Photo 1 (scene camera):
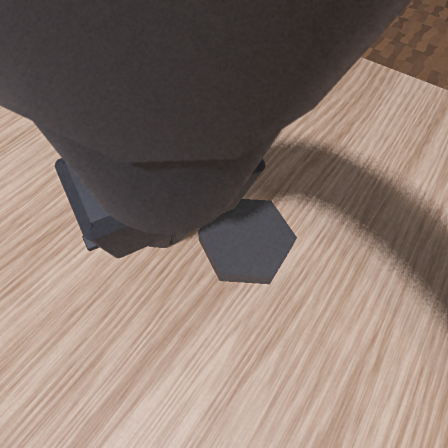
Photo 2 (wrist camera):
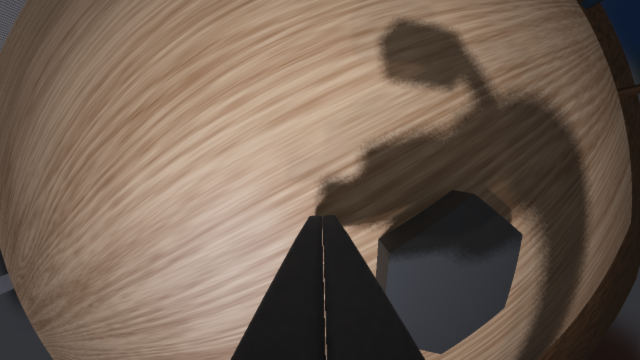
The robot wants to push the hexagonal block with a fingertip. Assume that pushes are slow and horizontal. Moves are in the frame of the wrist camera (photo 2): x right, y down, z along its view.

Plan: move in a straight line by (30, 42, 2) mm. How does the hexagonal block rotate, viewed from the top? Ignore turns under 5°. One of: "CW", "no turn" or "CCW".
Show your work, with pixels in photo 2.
The push goes from (322, 223) to (383, 302).
In photo 2, it goes mostly down.
The center of mass is at (451, 280). Projected to the push's height, it's at (447, 275).
The push's line passes left of the center of mass.
Pushing down, left of the center of mass, turns it counterclockwise.
Answer: CCW
